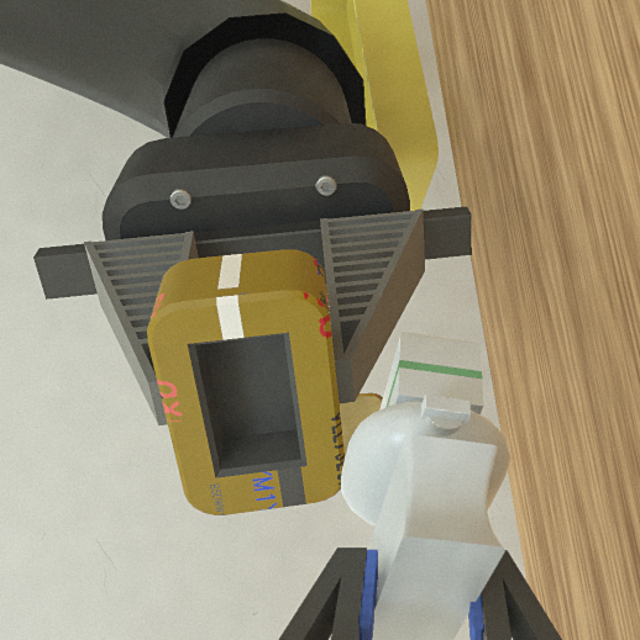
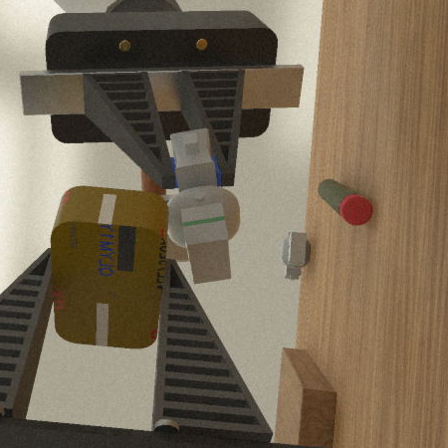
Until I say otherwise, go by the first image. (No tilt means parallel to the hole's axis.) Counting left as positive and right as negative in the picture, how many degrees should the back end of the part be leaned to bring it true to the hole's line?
-9°
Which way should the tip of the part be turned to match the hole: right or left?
Left
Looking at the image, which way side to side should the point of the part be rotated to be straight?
Left
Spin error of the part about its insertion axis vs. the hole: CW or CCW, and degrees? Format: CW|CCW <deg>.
CW 13
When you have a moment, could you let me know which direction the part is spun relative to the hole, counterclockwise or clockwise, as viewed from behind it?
Clockwise
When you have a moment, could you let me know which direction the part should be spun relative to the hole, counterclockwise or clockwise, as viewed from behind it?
Counterclockwise
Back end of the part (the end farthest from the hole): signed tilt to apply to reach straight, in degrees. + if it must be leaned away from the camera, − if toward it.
-16°
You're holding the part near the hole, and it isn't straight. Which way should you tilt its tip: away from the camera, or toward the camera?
away
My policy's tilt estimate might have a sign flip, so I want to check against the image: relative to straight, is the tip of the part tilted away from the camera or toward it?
The tip is tilted toward the camera.
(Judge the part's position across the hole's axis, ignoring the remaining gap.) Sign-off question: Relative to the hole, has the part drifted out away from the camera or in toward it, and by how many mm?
In toward the camera, 6.1 mm
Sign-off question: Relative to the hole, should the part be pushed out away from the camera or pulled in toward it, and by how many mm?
Out away from the camera, 6.1 mm
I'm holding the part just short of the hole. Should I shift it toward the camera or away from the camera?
I should shift it away from the camera.
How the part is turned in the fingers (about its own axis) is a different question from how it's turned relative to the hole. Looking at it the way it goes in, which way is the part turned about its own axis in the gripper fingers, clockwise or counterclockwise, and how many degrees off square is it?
11° clockwise
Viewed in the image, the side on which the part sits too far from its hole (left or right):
Right
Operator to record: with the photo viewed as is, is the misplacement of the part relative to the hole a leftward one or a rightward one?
Rightward
